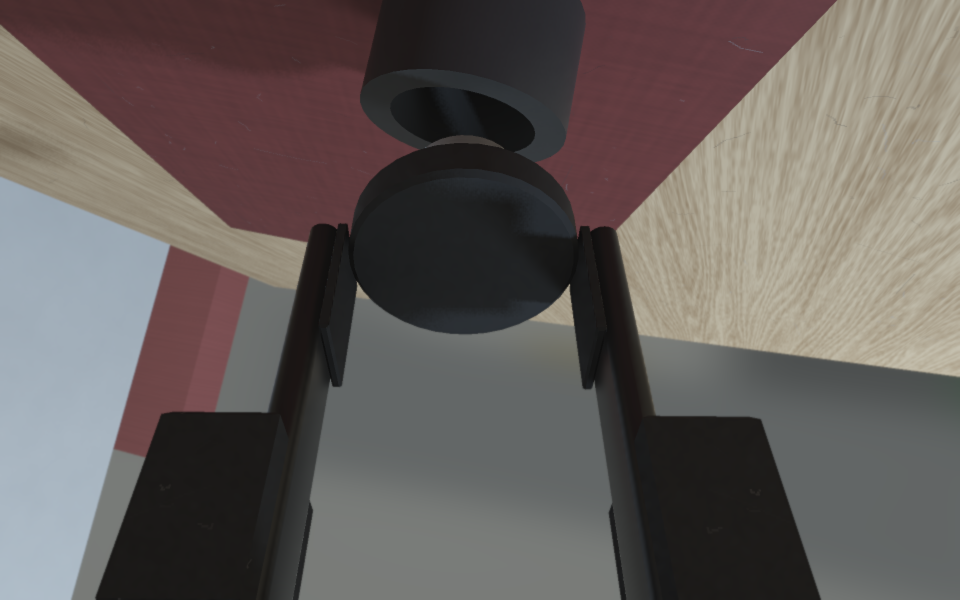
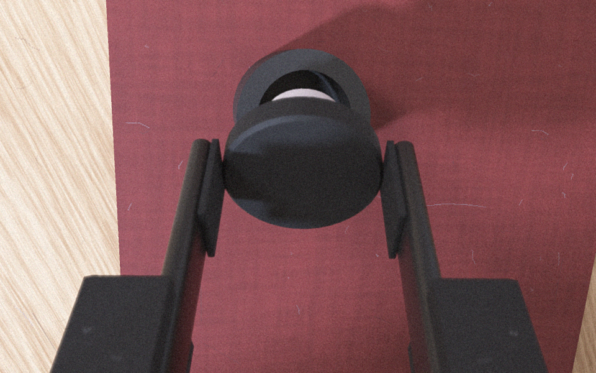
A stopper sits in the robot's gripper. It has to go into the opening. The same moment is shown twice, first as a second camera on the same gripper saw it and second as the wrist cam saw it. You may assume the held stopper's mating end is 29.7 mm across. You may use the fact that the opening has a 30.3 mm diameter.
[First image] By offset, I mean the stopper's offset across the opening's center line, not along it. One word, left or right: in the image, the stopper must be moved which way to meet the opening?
left
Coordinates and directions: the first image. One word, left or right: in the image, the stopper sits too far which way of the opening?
right
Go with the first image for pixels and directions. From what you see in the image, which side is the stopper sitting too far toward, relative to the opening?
The right
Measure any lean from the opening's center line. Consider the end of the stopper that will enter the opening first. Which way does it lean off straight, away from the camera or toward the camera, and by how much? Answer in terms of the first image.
Away from the camera, 33.3°
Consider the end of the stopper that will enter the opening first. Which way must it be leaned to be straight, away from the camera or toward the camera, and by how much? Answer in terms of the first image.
Toward the camera, 33.3°
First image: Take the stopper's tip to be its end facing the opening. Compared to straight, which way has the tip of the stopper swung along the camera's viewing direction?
Away from the camera
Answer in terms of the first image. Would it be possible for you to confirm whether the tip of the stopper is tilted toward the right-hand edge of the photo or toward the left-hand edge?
It is tilted toward the left-hand edge.
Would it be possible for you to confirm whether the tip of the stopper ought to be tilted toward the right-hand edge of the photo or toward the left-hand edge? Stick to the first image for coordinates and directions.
It ought to be tilted toward the right-hand edge.
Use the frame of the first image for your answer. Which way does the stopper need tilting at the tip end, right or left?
Right
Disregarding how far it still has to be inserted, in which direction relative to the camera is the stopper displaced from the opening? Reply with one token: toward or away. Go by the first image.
away
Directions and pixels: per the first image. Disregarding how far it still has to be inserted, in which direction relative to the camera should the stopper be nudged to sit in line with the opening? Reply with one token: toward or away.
toward
